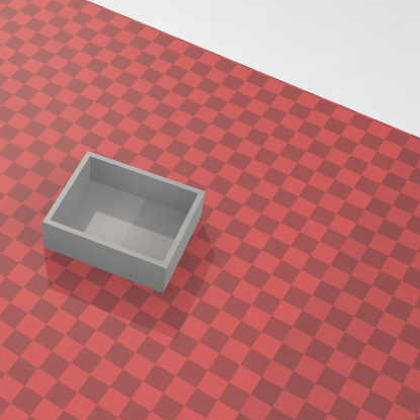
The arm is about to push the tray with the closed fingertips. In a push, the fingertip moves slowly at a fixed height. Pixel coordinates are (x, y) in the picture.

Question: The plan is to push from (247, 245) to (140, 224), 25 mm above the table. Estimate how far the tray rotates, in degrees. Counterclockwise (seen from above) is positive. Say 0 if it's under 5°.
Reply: -8
